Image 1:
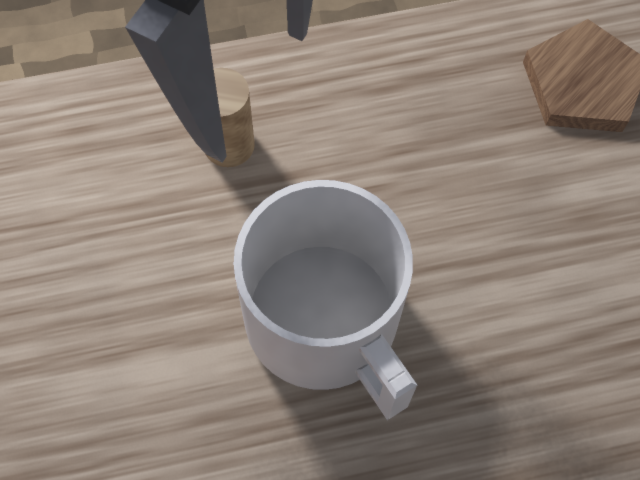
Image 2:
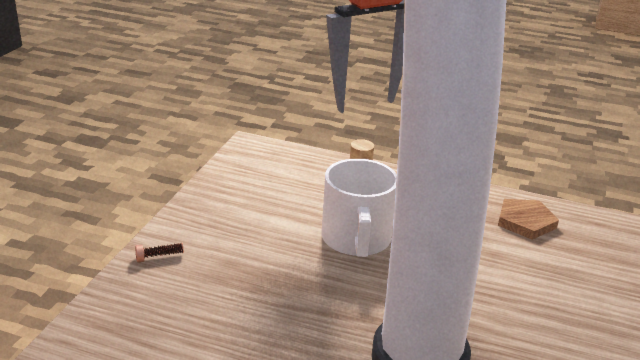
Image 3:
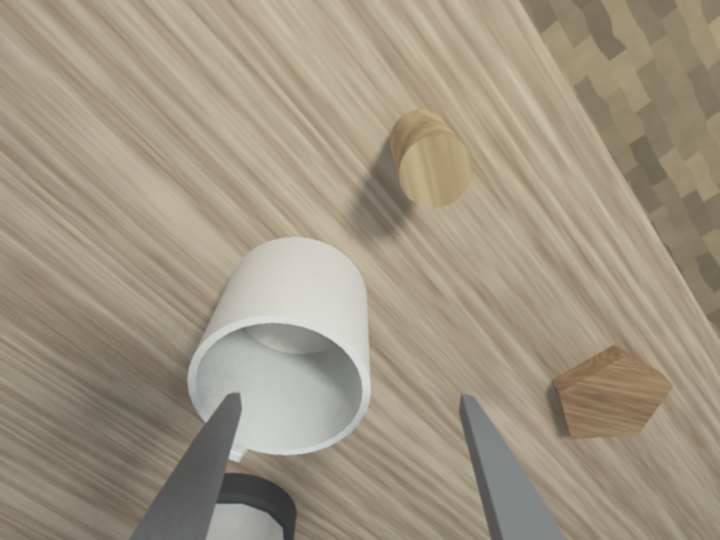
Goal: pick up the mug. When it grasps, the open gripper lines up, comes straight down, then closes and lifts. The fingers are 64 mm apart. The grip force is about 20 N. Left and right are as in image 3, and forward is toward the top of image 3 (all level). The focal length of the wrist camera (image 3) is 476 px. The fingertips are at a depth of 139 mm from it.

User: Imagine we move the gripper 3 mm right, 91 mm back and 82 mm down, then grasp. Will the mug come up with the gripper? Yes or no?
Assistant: No

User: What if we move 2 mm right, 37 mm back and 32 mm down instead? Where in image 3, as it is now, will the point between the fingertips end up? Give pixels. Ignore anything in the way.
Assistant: (358, 413)

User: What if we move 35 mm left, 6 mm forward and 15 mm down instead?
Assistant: (240, 353)
